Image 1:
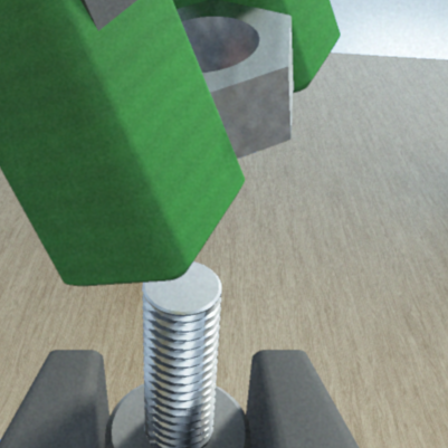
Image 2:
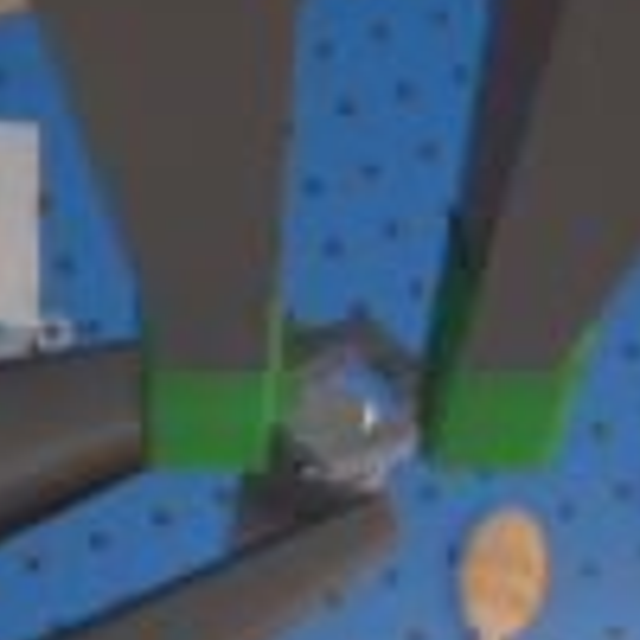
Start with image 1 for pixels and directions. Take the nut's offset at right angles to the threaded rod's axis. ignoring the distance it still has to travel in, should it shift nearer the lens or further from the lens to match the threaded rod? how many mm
further from the lens, 1.0 mm
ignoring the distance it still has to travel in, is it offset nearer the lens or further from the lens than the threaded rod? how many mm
nearer the lens, 1.0 mm
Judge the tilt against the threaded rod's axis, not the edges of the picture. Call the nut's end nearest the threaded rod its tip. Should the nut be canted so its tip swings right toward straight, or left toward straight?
Left
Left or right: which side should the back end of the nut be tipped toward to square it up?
Right
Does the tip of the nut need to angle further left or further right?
Further left
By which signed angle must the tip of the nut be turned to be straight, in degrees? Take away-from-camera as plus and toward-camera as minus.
-4°
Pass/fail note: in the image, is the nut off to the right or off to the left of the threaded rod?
Off to the right
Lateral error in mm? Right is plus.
1.6 mm
